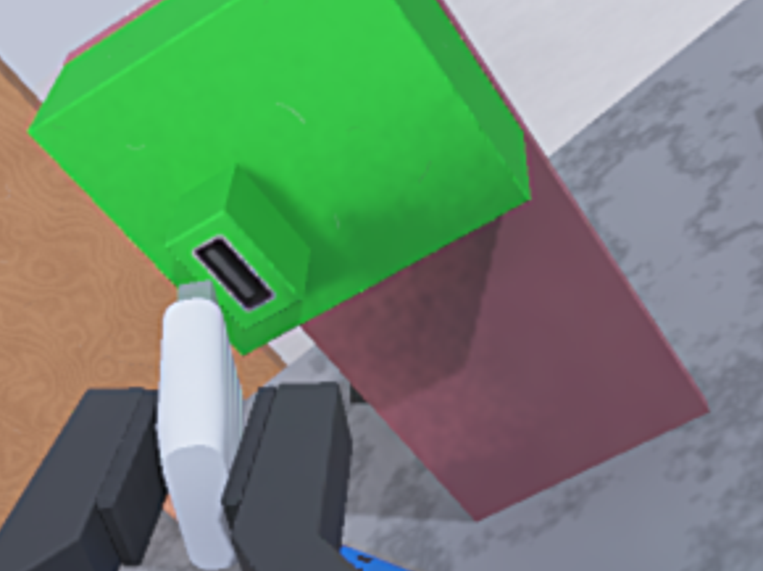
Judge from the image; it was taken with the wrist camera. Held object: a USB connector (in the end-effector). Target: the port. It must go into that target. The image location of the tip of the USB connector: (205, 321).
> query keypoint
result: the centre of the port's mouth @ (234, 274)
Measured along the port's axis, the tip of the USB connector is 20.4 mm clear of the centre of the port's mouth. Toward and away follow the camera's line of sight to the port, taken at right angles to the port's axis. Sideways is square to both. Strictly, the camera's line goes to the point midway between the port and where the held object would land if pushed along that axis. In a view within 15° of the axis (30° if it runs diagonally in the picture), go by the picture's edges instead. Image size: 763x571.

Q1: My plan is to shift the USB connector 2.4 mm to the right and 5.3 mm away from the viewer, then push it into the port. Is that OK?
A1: Not yet. Swing the USB connector's rear end 6.0° to the left and 11.2° away from the viewer, pivoting on its tip. Twist it 26.4° anticlockwise, as seen from its rear end. Then make that move, and guide it straight in.
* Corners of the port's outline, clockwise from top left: (193, 251), (220, 235), (274, 295), (247, 310)
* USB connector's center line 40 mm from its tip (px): (205, 484)
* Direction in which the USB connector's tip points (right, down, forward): [-0.24, -0.49, 0.84]
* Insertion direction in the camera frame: [-0.08, -0.63, 0.77]
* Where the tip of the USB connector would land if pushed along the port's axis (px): (225, 241)
